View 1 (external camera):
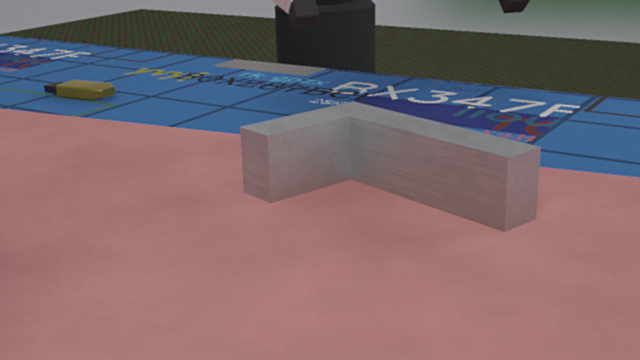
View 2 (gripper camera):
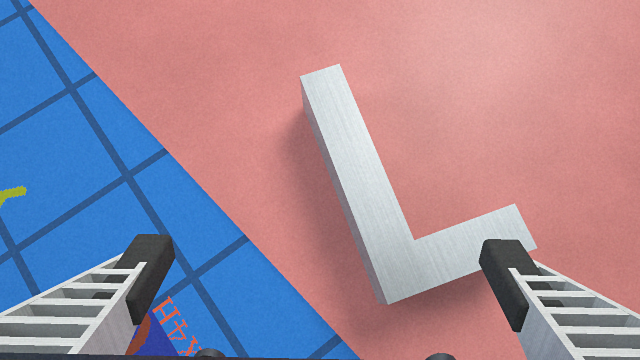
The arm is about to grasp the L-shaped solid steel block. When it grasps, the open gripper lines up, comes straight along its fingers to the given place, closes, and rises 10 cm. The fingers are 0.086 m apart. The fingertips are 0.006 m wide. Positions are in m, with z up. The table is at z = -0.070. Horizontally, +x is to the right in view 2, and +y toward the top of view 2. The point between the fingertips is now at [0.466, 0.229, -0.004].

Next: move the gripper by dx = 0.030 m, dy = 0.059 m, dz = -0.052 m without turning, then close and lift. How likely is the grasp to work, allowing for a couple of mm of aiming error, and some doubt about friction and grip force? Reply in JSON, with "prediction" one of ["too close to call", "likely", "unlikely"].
{"prediction": "likely"}

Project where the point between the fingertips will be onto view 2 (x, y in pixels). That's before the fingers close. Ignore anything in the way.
[392, 129]

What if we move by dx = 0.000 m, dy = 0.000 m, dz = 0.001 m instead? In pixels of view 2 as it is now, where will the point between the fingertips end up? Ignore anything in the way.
[326, 248]

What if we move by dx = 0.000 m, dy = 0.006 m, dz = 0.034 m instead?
[326, 197]
